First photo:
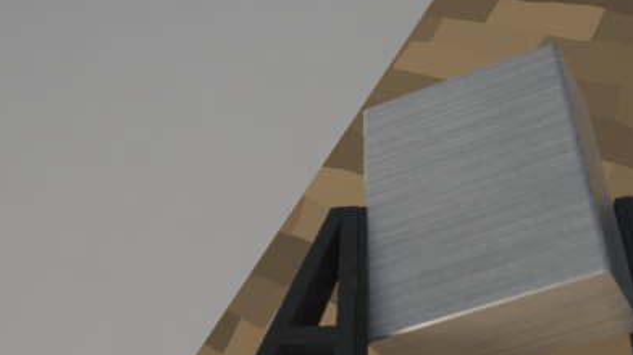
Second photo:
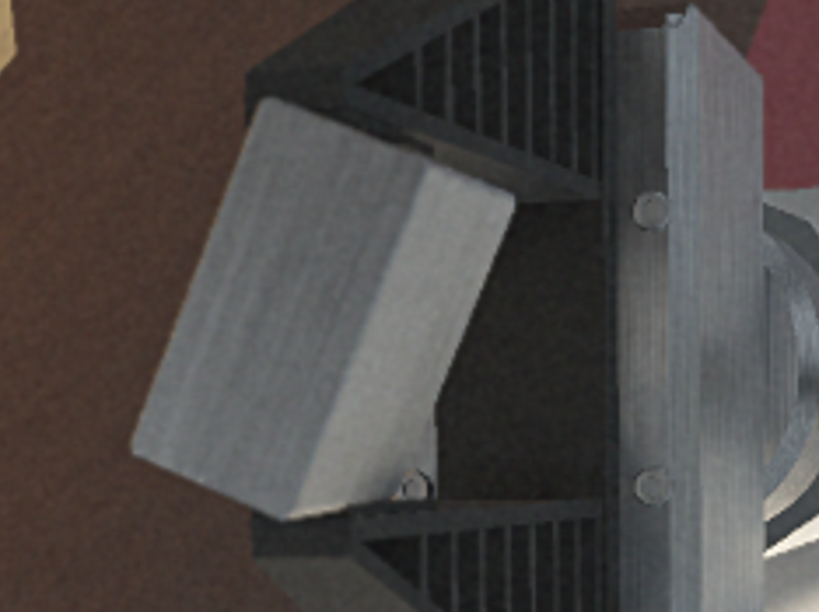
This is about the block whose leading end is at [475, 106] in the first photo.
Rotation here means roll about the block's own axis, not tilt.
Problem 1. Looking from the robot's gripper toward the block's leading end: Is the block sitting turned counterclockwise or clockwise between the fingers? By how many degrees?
24° counterclockwise
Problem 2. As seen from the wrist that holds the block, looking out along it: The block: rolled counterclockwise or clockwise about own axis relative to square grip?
counterclockwise
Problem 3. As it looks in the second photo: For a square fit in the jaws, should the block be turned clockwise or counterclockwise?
counterclockwise
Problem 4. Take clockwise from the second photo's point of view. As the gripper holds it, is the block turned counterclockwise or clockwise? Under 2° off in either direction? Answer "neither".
clockwise
